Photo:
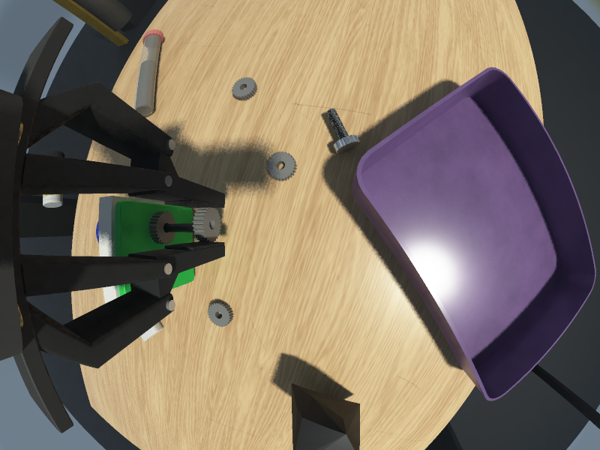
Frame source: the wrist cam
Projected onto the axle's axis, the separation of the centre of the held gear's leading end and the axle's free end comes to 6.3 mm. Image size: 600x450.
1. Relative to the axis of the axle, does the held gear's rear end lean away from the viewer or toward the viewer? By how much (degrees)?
toward, 1°

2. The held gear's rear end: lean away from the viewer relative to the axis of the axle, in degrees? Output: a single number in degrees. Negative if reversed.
-1

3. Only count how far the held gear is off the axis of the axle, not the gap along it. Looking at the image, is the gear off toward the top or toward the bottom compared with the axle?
It's off toward the top of the image.

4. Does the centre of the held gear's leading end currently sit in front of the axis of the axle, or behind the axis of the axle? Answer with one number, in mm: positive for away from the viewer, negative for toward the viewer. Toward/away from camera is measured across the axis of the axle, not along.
0.1
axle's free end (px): x=194, y=228
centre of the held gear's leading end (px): x=202, y=224
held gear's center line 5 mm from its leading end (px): x=209, y=224
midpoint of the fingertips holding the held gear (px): x=211, y=224
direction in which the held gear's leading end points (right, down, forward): [-0.99, 0.00, 0.17]
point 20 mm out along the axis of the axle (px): x=221, y=228
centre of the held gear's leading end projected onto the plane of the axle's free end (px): x=194, y=224
